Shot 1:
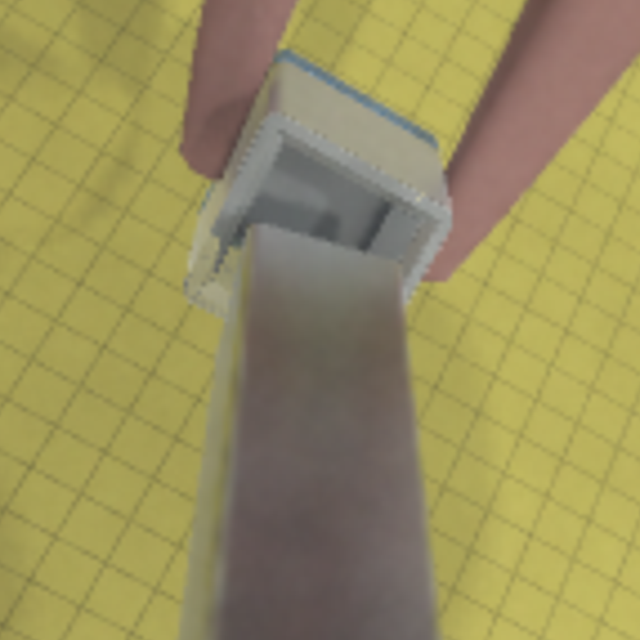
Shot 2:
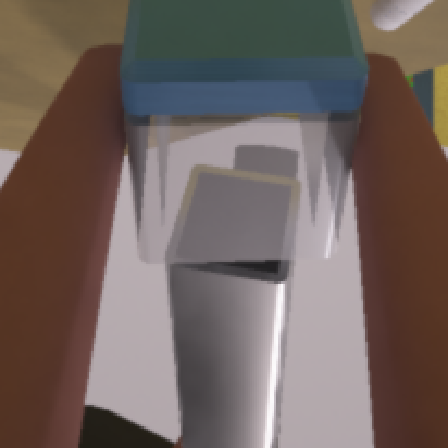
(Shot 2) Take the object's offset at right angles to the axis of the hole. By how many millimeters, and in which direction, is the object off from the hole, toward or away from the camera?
2.1 mm away from the camera
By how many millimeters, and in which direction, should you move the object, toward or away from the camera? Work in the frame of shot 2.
2.1 mm toward the camera
